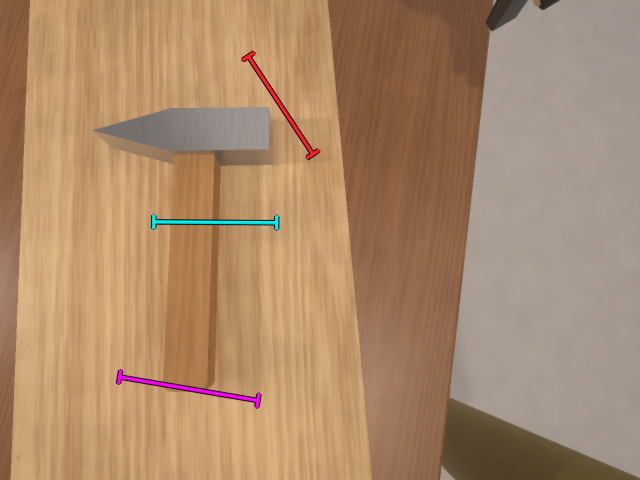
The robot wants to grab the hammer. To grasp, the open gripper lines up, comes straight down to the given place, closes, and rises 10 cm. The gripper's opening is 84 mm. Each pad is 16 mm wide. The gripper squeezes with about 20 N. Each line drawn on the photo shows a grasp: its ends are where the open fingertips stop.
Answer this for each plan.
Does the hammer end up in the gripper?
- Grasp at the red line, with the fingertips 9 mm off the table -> No
